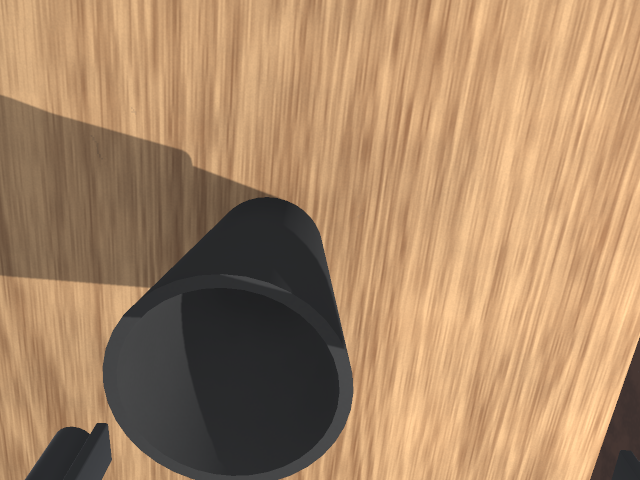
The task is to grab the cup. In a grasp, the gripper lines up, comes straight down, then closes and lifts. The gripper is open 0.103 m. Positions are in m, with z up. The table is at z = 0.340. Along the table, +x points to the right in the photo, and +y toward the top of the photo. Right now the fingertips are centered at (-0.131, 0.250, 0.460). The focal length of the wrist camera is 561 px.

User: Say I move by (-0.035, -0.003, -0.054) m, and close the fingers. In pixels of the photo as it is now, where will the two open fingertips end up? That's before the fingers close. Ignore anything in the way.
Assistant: (64, 322) and (408, 339)

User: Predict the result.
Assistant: It's held firmly, and lifts cleanly.

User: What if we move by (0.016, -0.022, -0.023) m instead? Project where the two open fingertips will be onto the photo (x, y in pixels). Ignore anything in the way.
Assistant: (216, 447) and (618, 468)

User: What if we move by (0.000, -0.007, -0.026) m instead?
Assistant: (153, 391) and (559, 412)
